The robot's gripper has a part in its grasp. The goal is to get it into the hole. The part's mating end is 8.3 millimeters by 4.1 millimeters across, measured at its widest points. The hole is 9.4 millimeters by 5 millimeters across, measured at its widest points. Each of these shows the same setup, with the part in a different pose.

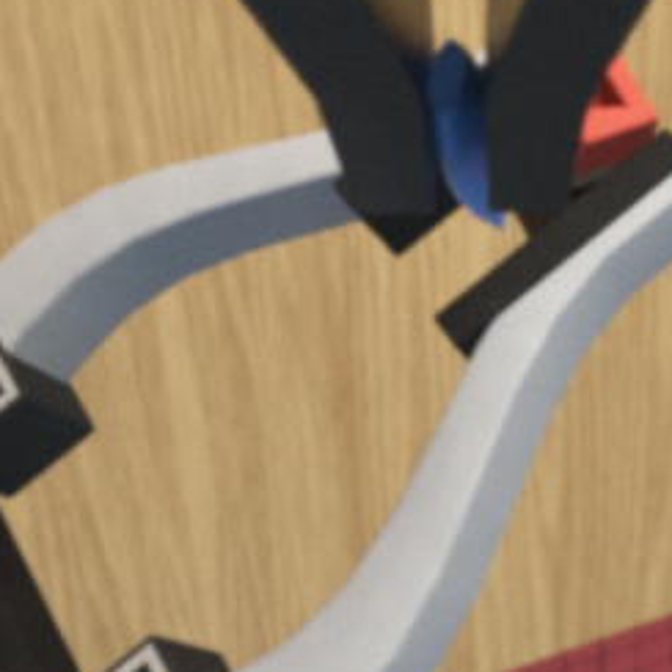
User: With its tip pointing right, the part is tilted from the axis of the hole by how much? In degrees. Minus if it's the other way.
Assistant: 6
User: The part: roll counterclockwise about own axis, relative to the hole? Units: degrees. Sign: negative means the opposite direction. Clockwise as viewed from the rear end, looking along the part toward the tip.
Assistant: -33
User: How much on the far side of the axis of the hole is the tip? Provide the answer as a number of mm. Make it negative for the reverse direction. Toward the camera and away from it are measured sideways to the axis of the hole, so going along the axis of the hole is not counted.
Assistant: -21.5
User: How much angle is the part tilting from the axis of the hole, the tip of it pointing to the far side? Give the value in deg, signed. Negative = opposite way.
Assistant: 18

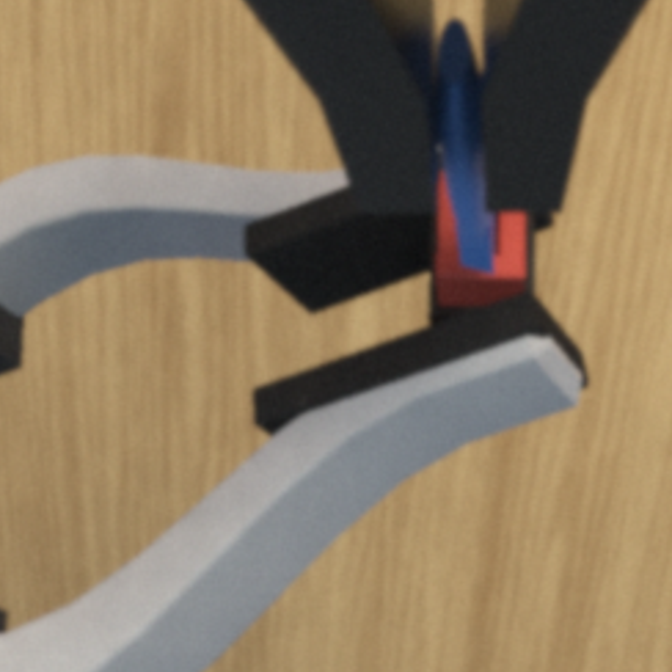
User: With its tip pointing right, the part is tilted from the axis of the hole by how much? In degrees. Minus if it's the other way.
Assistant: 2
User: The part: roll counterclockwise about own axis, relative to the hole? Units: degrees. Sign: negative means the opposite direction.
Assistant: 0
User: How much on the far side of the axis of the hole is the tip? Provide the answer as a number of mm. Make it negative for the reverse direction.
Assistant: -5.7
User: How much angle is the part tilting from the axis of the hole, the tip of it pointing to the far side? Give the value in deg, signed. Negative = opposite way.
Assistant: 4

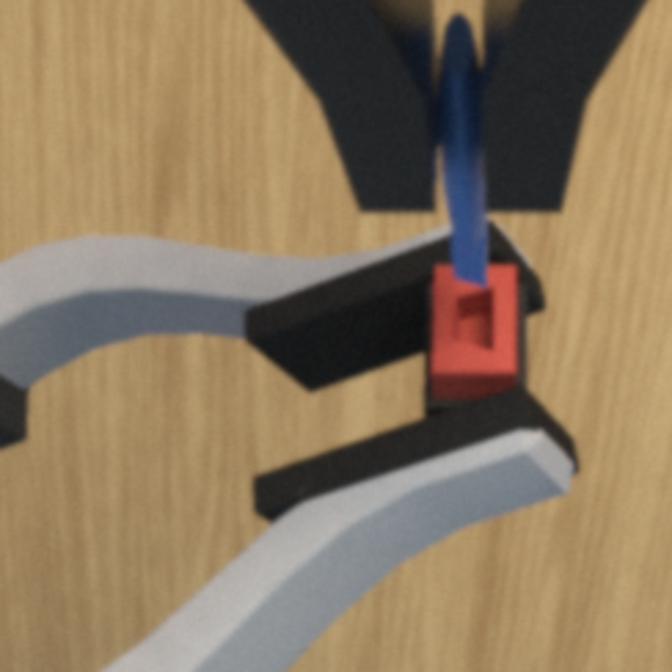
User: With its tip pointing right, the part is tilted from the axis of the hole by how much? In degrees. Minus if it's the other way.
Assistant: 0
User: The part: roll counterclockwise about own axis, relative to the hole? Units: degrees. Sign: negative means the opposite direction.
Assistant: 0
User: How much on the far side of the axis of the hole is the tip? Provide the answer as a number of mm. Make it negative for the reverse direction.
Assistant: 0.0
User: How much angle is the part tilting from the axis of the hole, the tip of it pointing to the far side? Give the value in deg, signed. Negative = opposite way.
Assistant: 0

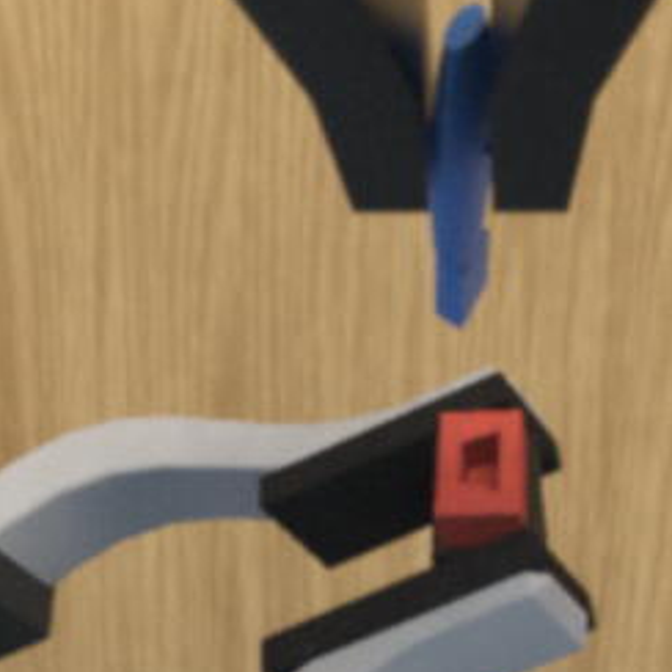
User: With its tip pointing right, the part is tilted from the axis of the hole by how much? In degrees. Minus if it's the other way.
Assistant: -7
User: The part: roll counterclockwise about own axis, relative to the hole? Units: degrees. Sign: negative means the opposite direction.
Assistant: -20
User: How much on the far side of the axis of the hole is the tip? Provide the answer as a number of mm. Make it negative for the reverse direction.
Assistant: 4.1
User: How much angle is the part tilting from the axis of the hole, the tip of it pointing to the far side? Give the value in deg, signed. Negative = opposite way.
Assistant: 1

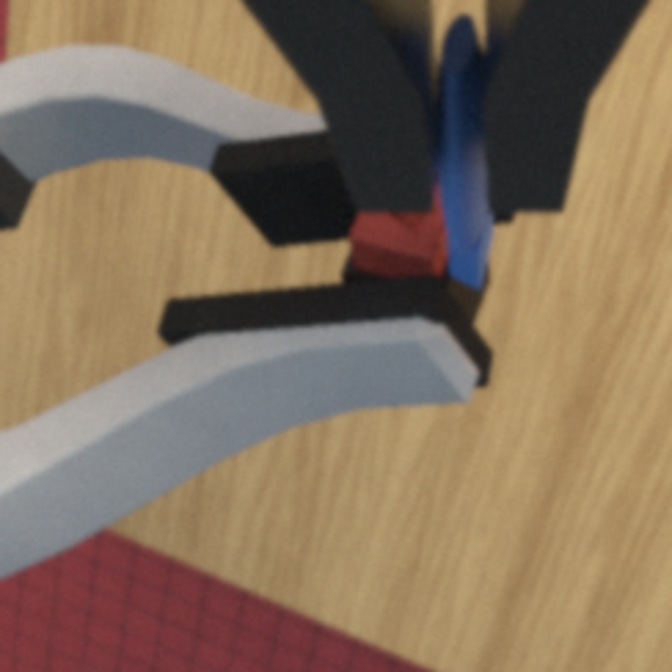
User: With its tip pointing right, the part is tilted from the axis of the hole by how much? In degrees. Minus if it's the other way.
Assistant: 0
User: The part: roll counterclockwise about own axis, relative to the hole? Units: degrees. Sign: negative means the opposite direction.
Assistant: 6
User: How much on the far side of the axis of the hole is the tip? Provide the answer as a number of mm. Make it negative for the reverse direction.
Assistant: -10.4
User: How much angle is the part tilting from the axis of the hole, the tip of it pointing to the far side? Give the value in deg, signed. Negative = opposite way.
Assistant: 0

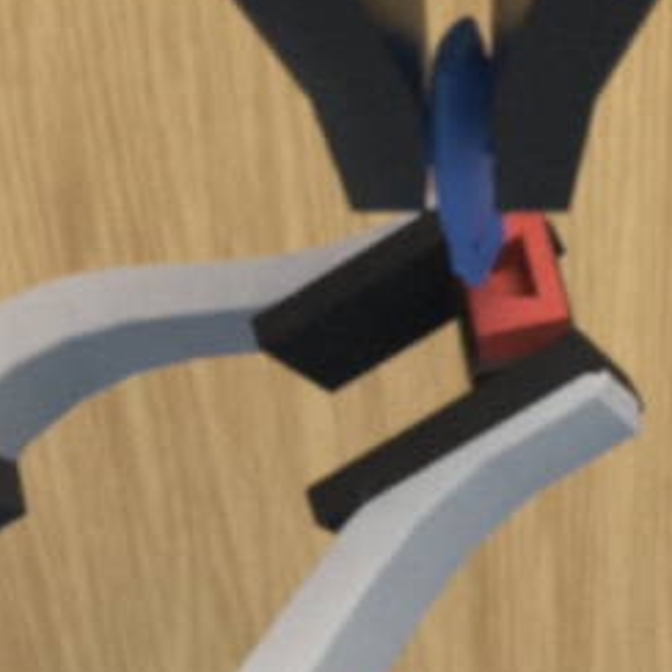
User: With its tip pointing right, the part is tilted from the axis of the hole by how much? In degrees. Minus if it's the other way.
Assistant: 0
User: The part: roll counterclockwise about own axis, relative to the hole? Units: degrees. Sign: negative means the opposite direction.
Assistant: -36
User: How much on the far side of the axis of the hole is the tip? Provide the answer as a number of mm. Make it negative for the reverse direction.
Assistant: 1.4
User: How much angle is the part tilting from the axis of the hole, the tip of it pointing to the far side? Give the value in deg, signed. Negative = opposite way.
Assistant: 0
